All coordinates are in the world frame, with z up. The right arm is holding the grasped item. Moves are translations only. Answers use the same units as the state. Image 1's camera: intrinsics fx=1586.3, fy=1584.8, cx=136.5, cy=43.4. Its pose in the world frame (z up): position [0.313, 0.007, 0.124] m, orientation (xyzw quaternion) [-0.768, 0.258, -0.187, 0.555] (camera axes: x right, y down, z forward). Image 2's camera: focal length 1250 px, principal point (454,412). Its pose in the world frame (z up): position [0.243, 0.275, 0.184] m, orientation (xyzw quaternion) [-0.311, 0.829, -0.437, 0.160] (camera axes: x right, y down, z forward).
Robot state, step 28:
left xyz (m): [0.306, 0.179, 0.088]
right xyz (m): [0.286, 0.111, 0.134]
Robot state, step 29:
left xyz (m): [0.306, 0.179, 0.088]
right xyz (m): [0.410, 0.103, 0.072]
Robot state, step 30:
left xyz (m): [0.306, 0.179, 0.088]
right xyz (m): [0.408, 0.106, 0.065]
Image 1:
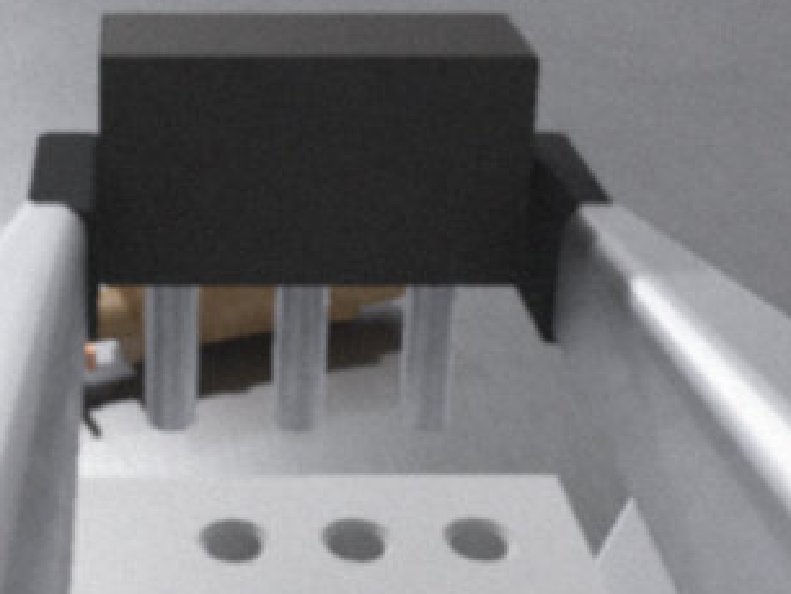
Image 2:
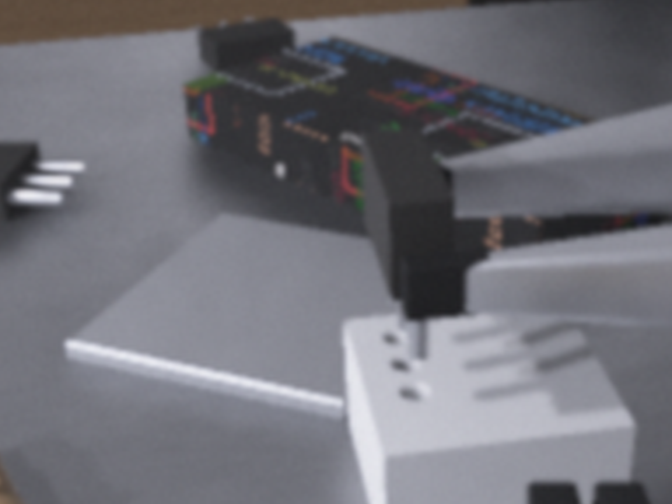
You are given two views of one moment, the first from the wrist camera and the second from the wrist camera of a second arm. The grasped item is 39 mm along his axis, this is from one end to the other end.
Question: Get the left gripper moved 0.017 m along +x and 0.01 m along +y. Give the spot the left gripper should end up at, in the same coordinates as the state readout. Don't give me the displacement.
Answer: [0.323, 0.189, 0.088]
